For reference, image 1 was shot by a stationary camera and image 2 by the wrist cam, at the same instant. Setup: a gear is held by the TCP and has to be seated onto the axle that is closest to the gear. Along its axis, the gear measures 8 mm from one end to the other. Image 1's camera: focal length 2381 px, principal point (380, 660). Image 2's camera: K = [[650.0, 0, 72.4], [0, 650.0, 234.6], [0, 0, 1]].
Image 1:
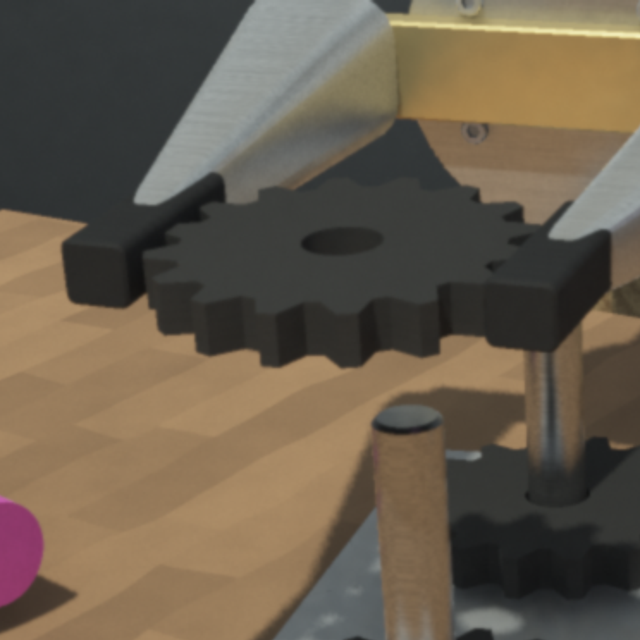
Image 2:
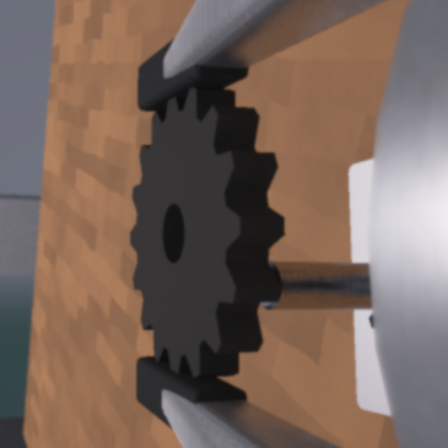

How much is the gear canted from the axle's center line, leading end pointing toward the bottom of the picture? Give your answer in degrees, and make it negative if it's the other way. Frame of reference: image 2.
-1

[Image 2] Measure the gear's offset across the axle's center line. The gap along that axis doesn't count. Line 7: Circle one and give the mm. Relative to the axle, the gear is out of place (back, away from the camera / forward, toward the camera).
Forward, toward the camera, 6.0 mm

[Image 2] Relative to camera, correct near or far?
Far

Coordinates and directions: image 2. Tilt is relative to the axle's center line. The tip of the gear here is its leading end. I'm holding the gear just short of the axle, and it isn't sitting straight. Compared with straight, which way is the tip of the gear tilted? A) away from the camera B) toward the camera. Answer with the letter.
B

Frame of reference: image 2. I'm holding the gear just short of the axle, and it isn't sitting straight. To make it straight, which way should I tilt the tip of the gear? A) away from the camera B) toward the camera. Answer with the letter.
A
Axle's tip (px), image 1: (406, 415)
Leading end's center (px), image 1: (345, 292)
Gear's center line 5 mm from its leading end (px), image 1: (343, 260)
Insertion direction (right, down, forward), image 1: [0.06, 0.89, 0.45]
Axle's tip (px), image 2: (264, 285)
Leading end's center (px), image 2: (209, 233)
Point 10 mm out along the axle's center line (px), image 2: (223, 285)
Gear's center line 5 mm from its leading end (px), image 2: (186, 233)
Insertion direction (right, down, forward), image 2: [0.97, 0.03, 0.25]
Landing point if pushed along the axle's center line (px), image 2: (280, 235)
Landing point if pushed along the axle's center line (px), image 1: (353, 396)
